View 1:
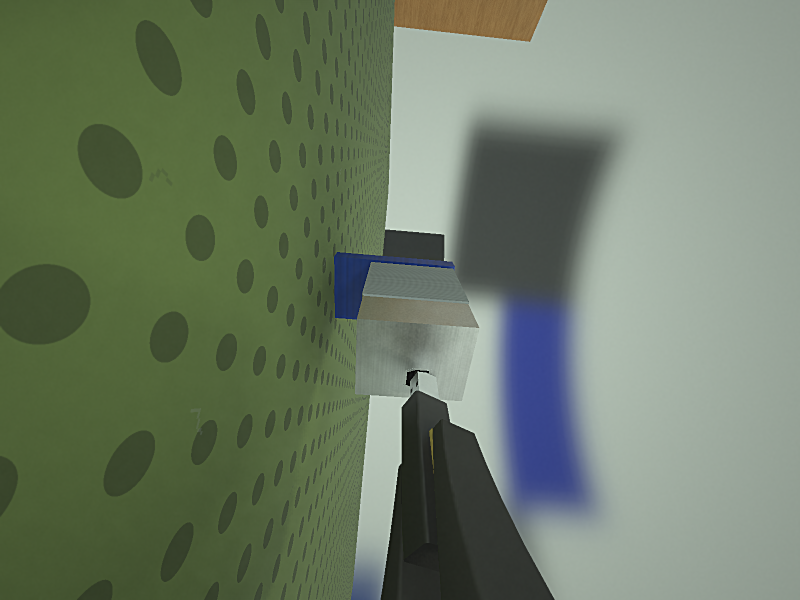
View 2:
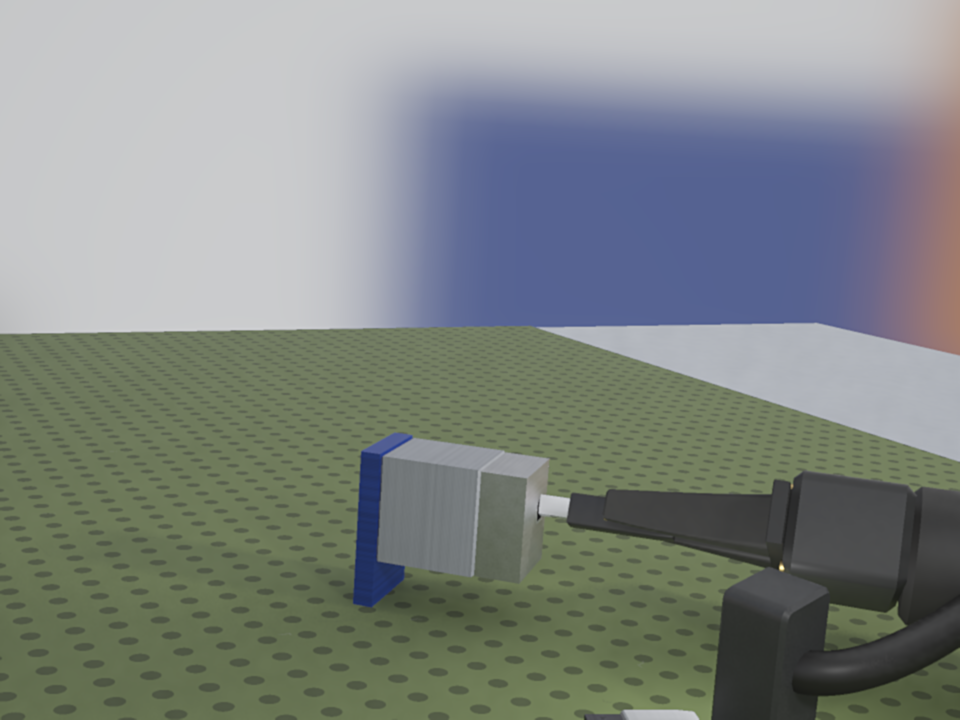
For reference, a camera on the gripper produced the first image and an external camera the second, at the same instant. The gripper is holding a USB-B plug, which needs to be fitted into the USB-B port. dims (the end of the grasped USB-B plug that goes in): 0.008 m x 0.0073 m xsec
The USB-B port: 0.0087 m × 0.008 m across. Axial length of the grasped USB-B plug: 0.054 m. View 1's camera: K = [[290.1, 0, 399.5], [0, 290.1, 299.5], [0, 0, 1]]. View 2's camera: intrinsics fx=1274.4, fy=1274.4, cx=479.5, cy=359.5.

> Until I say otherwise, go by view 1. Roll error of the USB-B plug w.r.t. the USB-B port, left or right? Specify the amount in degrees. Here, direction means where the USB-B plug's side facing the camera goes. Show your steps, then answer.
Across its tip, its midline runs from [413, 376] to [430, 383]
Matched to the USB-B port, that would run from [412, 379] to [431, 380]
So it's rolled about 26° right
So: right, 26 deg
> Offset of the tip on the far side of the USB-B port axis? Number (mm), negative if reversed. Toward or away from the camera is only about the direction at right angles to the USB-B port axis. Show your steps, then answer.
View 1: tip at [421, 379], USB-B port at [417, 379]
View 2: tip at [540, 505], USB-B port at [539, 509]
Let g be the gap along the axis, d the offset away from view 1's camera, and s the offset to the right in view 1
s ≈ 1.8 mm
In view 1 it looks 0.4 mm out along the axis: 0.66 g + 0.75 d - 0.01 s = 0.4
In view 2 it looks 0.1 mm out along the axis: 0.97 g + 0.2 d - 0.1 s = 0.1
Solving: g = 0.2 mm, d = 0.4 mm
So: 0.4
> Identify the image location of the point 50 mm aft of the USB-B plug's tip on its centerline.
[436, 538]
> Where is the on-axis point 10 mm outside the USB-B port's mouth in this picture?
[418, 399]
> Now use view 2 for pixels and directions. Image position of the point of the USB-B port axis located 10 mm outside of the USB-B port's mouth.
[564, 513]
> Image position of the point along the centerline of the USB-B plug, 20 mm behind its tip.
[590, 512]
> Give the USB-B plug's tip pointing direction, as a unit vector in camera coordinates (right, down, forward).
[-0.96, -0.11, 0.26]
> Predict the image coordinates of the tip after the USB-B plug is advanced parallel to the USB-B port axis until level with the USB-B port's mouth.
[540, 505]
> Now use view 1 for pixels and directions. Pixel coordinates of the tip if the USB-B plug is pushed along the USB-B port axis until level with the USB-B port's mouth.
[421, 379]
